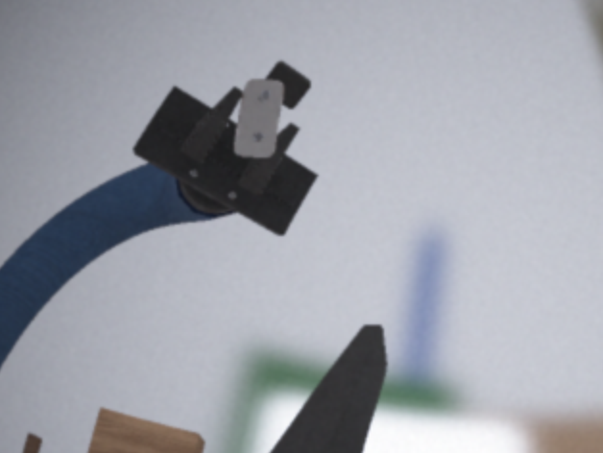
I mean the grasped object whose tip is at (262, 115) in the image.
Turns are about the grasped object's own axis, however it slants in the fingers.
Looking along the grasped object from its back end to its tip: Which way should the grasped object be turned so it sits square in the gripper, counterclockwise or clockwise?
Counterclockwise

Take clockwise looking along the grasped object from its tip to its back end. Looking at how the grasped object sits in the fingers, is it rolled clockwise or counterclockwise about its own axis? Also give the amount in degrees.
Counterclockwise, 27 degrees

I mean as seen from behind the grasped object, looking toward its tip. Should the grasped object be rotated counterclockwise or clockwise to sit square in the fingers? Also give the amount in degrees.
Counterclockwise, 27 degrees
